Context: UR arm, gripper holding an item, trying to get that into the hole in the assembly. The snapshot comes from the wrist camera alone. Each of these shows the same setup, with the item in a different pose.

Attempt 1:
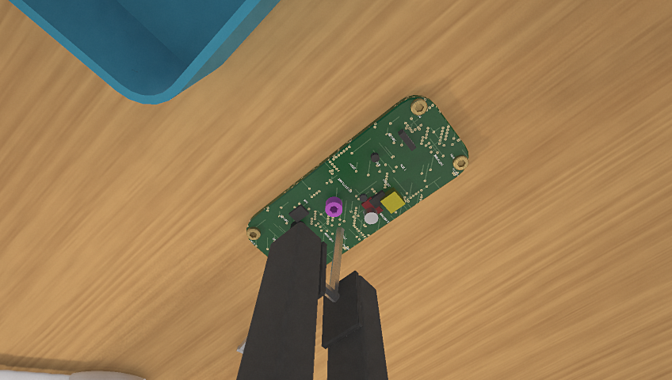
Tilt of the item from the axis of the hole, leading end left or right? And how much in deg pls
5° right
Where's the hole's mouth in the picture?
[333, 209]

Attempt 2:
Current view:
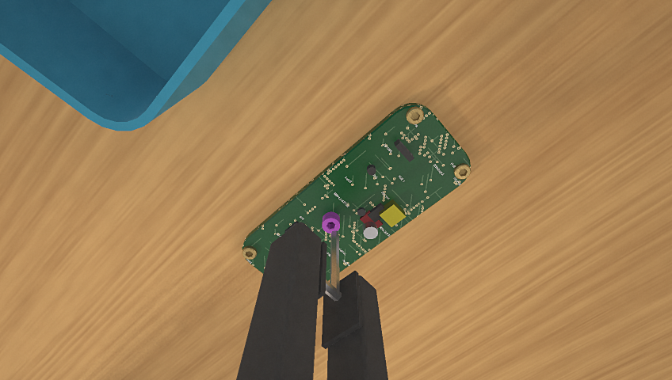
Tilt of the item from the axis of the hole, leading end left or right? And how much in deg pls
0°
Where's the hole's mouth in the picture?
[331, 225]

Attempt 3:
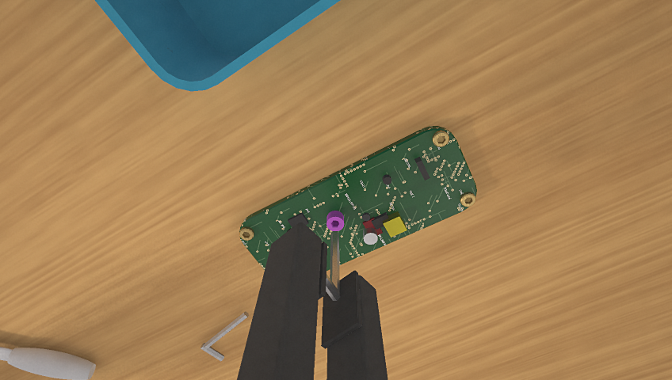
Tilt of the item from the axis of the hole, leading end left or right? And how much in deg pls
0°
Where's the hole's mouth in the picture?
[335, 224]

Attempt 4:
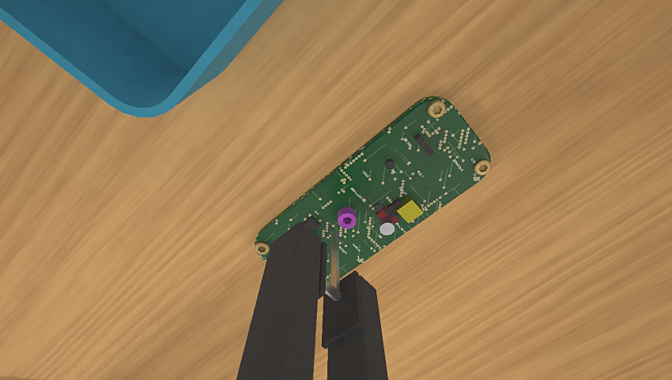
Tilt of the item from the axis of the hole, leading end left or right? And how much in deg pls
0°
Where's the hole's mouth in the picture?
[347, 221]

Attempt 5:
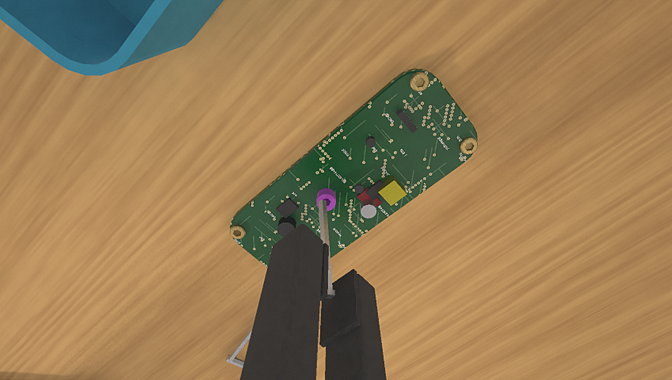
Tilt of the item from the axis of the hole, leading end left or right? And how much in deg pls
6° left
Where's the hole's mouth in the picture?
[326, 202]

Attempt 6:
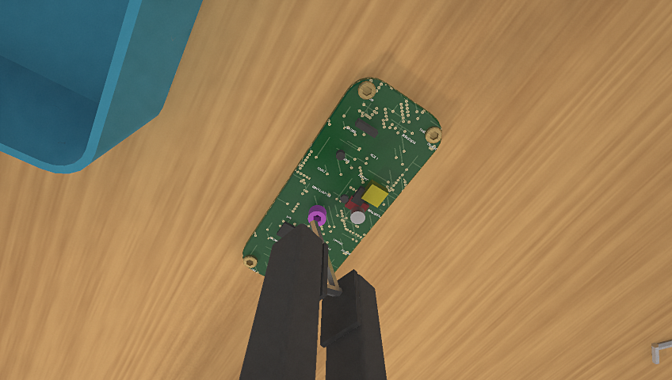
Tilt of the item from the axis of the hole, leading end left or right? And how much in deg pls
16° left
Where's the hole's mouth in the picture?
[316, 219]

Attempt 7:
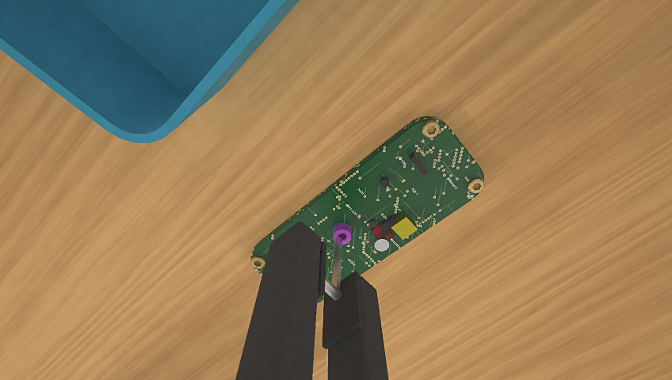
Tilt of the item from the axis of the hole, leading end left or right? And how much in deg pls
2° right
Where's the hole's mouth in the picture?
[342, 237]
